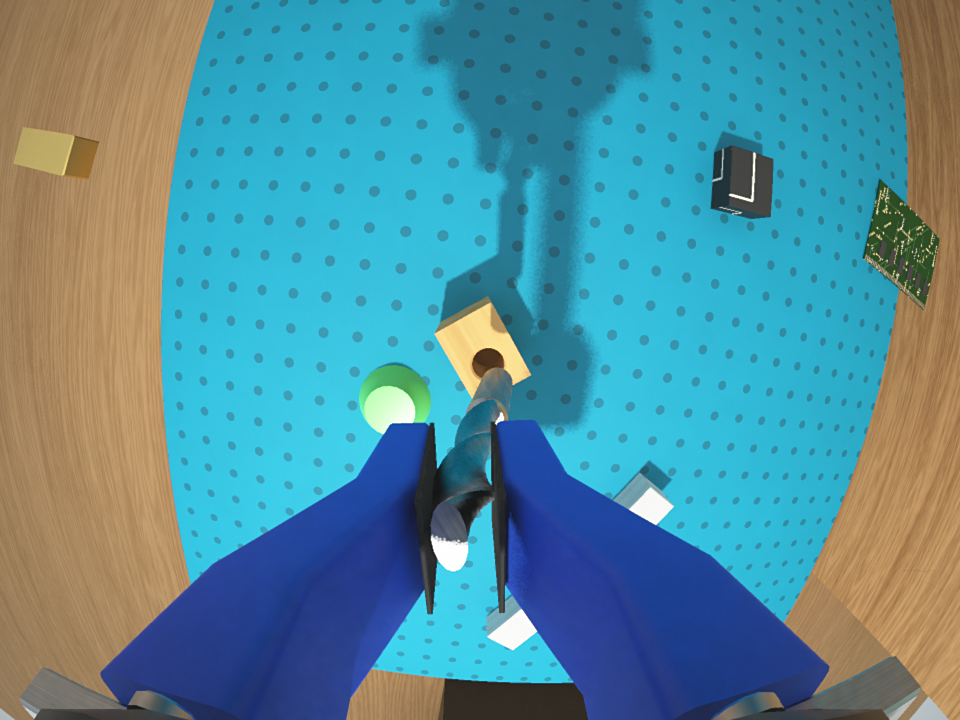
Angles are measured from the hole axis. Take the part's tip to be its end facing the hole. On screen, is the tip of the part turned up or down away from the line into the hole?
down

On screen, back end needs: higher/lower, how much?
Lower, 4°

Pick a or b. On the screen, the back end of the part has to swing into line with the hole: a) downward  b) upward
a

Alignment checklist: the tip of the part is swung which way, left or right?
right

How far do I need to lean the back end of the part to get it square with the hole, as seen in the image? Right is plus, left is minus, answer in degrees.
7°

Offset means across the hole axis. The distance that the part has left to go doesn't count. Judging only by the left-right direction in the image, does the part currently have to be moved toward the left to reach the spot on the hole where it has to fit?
Yes

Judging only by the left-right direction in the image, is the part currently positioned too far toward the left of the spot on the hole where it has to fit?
No
